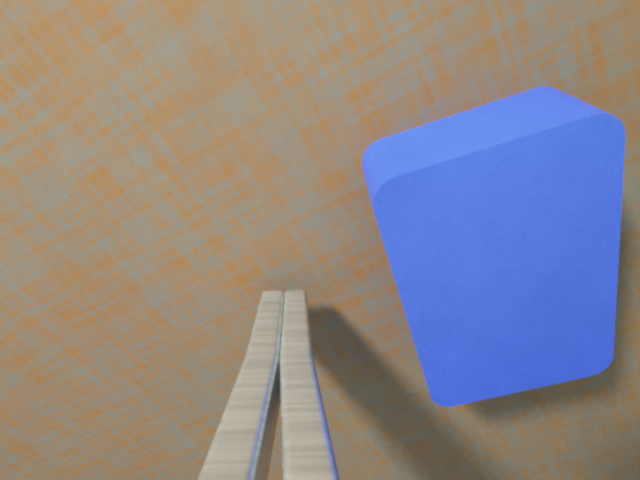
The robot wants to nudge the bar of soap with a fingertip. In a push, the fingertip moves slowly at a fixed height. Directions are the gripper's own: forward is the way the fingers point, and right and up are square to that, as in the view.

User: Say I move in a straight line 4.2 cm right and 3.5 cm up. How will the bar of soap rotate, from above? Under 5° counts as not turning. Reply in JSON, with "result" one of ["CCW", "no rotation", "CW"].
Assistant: {"result": "CW"}
